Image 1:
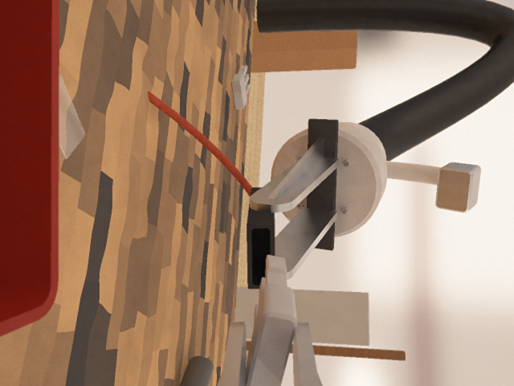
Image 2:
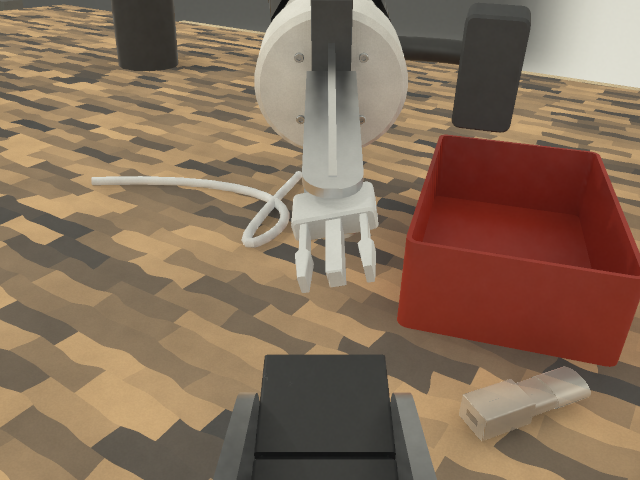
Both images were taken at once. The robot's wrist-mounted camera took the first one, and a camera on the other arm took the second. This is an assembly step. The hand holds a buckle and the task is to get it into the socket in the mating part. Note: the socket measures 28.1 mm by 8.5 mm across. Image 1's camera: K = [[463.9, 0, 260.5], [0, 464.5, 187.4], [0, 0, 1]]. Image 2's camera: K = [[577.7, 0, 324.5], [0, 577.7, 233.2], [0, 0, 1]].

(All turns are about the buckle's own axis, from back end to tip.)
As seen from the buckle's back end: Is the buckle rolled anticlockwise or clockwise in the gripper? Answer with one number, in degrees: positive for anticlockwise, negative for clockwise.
-12
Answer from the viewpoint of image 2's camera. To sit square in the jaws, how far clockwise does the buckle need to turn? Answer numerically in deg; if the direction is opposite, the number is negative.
12
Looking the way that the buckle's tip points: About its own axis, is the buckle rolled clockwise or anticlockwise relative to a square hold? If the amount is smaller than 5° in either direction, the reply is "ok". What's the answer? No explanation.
clockwise
